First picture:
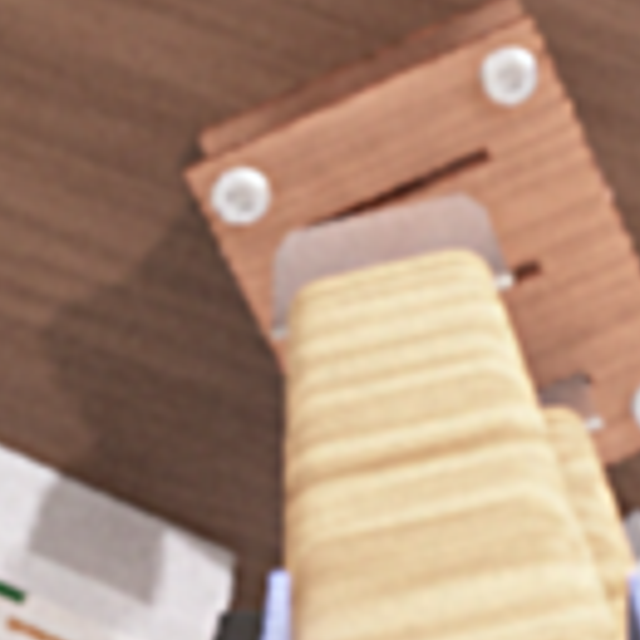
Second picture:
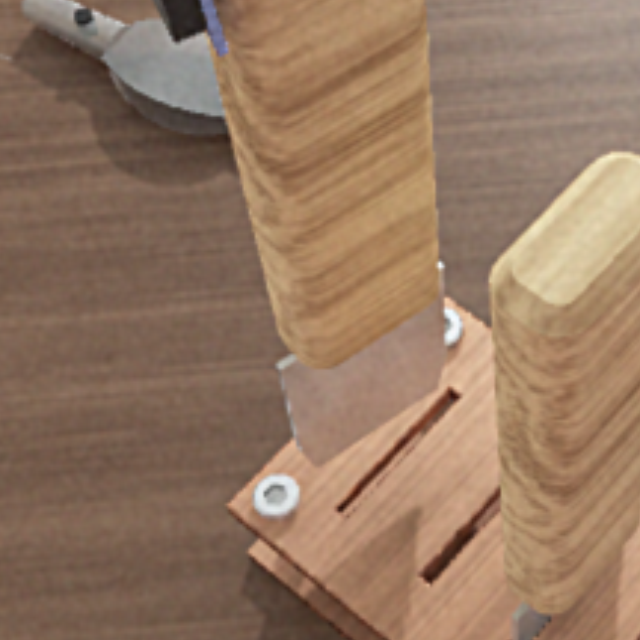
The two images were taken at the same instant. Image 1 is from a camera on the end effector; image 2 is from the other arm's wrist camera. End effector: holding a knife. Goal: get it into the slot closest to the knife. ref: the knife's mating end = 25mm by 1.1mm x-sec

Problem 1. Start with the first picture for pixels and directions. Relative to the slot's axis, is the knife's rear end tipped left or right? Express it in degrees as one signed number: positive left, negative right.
-2
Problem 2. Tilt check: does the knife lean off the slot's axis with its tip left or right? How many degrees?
2 deg left
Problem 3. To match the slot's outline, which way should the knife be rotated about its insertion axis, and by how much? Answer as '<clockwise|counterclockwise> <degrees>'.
counterclockwise 12
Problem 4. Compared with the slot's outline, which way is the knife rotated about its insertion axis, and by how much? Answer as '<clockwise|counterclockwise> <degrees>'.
clockwise 12
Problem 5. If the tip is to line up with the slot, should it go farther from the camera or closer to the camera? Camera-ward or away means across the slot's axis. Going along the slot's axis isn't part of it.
farther
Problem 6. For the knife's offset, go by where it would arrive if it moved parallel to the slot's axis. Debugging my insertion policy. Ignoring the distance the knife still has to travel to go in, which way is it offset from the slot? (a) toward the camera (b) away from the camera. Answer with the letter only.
a
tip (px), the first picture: (377, 214)
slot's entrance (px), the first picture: (393, 197)
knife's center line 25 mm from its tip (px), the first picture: (389, 288)
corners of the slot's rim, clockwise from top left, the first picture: (298, 231), (483, 148), (490, 163), (304, 245)
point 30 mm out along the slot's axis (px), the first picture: (402, 279)
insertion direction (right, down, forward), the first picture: [-0.03, -0.17, 0.98]
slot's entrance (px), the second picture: (398, 451)
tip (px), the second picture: (377, 427)
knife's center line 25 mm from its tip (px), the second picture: (364, 337)
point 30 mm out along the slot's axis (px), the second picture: (379, 350)
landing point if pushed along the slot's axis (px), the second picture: (382, 454)
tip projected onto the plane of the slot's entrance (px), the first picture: (375, 193)
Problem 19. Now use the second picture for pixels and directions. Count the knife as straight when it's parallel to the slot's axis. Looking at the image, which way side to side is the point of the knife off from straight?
Left
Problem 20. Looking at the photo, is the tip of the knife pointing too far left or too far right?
It's pointing too far left.
